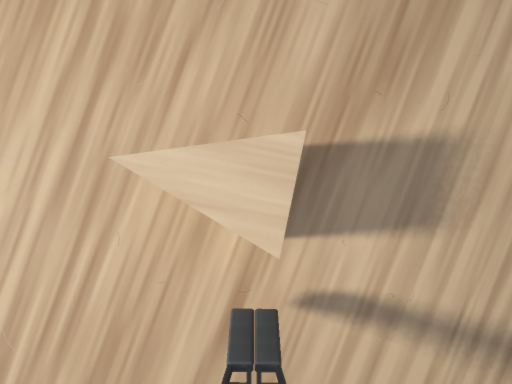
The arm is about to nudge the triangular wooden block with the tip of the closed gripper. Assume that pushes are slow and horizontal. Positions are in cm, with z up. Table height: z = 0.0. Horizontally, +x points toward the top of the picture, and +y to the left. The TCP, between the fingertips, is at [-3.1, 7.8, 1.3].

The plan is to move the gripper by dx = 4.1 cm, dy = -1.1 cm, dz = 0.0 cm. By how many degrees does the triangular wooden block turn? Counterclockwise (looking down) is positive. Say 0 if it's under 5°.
21
